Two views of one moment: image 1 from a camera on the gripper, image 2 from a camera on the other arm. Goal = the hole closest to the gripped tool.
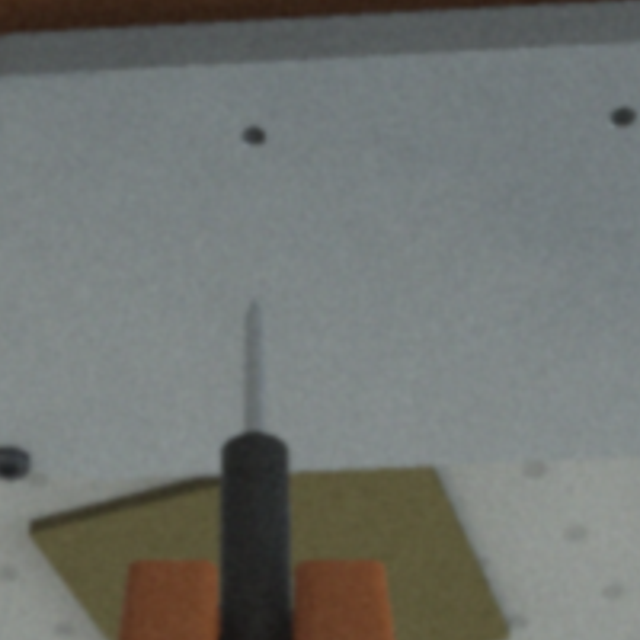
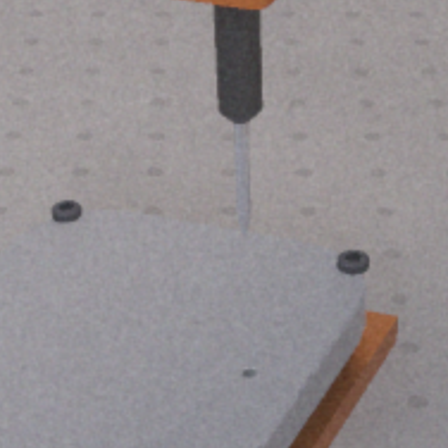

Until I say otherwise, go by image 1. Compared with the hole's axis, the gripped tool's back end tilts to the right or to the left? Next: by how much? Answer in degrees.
0°
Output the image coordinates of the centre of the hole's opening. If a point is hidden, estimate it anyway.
(253, 137)
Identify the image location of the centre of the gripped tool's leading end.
(254, 297)
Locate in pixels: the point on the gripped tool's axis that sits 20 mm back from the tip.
(254, 459)
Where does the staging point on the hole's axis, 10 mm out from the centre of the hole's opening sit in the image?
(253, 201)
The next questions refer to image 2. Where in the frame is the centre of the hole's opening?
(249, 372)
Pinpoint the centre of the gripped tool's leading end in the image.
(244, 237)
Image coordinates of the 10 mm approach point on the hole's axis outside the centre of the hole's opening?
(247, 317)
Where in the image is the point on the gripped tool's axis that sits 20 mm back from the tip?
(240, 103)
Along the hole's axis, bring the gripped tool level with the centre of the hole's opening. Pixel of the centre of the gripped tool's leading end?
(249, 372)
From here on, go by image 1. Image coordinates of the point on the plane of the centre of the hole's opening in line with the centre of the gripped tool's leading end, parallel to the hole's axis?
(254, 137)
